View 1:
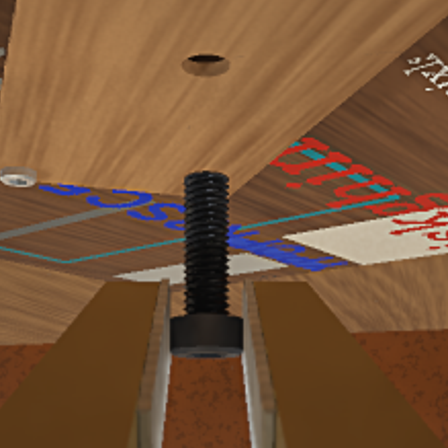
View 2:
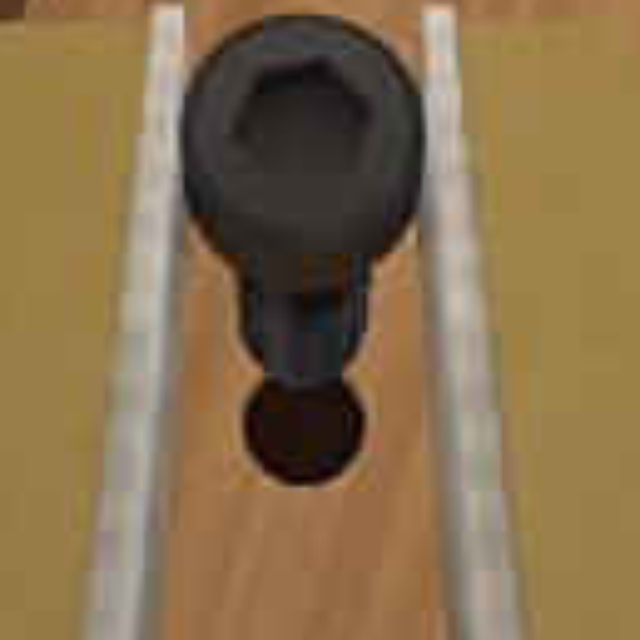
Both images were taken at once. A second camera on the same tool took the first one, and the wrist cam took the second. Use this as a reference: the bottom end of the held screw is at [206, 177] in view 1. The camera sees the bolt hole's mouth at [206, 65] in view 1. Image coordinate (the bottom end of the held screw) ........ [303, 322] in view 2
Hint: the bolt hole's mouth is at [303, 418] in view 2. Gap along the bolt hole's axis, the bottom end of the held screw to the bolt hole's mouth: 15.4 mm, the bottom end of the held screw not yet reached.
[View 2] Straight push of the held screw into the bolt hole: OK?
Yes. It's lined up and straight, so guide it straight in.
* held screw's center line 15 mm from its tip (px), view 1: [206, 292]
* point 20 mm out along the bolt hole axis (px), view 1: [206, 212]
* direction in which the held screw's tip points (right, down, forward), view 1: [0.00, -0.98, 0.19]
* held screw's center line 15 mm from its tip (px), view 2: [302, 201]
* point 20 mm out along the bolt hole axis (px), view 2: [304, 289]
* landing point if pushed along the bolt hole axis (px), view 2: [303, 418]
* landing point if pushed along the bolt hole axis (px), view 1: [206, 66]
